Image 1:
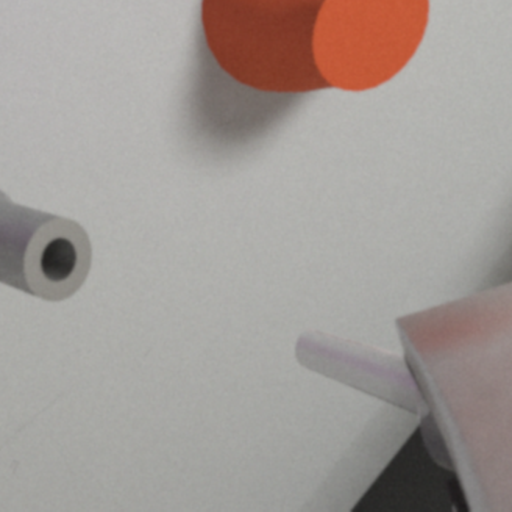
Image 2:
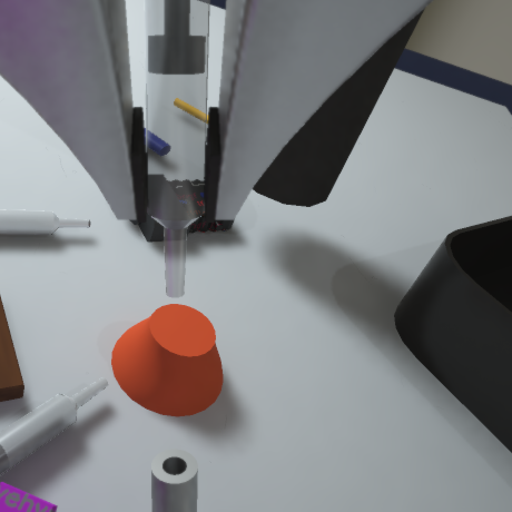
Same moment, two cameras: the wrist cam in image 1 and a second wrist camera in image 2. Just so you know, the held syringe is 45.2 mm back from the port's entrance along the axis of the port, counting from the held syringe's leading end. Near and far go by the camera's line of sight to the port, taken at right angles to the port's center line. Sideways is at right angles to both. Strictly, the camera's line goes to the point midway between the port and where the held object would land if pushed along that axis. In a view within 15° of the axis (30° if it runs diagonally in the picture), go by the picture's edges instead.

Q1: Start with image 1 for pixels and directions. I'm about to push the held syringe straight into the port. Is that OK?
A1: Yes. It's lined up and straight, so guide it straight in.
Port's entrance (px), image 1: [58, 259]
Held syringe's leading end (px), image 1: [308, 347]
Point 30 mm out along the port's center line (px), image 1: [209, 311]
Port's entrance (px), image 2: [174, 465]
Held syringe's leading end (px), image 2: [175, 293]
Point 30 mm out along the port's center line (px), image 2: [174, 356]
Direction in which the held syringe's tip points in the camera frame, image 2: [-0.01, 0.93, 0.36]
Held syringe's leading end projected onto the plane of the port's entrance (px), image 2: [174, 466]
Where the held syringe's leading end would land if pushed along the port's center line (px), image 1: [56, 261]
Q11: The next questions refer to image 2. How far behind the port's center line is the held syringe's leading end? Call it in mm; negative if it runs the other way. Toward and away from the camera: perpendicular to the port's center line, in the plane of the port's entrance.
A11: -0.4
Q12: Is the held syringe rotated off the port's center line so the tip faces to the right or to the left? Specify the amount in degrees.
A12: 0°
